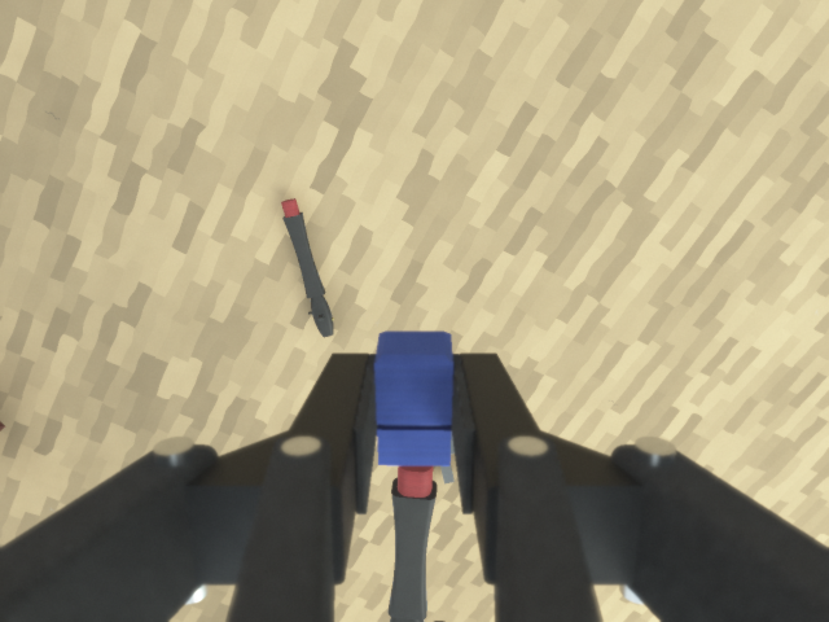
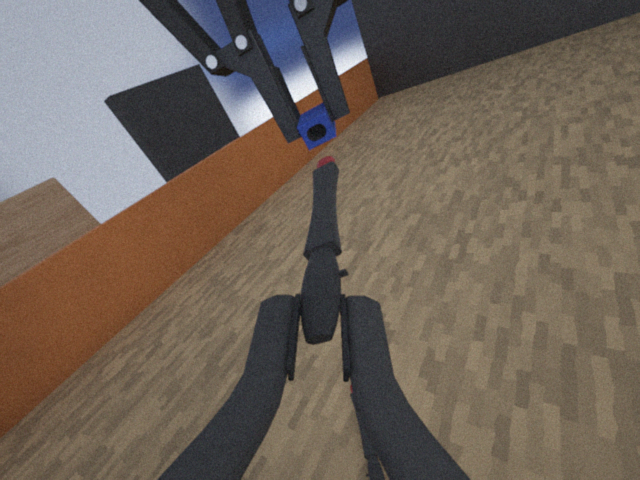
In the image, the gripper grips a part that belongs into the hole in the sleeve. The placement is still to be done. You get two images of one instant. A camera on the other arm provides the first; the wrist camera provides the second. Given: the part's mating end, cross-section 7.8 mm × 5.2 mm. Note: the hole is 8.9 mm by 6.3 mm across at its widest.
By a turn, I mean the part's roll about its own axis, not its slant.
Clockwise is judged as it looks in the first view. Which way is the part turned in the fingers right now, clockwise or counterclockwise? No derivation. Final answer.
clockwise
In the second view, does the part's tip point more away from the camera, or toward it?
away
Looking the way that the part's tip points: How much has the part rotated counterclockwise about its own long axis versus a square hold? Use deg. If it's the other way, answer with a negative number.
+30
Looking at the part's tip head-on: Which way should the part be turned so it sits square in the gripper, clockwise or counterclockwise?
counterclockwise
